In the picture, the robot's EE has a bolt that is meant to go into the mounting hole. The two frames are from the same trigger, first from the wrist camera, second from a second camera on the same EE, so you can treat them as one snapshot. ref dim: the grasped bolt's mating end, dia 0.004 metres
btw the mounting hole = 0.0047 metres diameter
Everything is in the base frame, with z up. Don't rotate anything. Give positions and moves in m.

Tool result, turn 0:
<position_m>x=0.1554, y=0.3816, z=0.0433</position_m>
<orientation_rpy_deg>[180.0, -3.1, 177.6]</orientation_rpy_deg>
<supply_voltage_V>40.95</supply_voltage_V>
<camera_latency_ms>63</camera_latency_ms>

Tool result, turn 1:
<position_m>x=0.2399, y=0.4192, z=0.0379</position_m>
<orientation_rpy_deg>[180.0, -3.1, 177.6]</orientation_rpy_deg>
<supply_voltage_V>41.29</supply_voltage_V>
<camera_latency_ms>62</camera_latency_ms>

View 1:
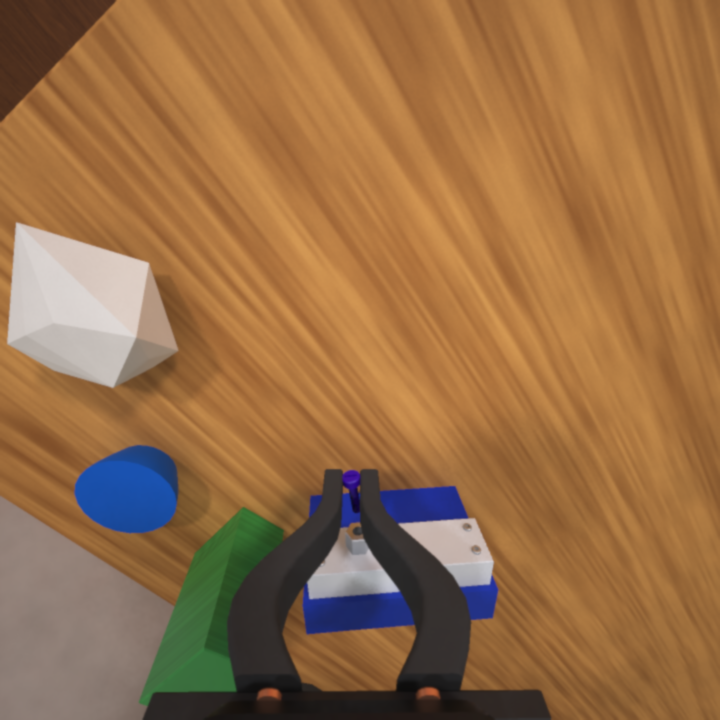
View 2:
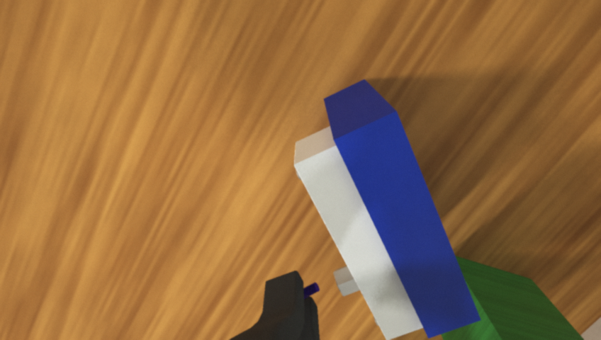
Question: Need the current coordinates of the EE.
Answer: x=0.2399, y=0.4192, z=0.0379
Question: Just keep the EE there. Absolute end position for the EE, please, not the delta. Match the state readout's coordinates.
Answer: x=0.2399, y=0.4192, z=0.0379
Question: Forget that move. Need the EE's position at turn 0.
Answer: x=0.1554, y=0.3816, z=0.0433
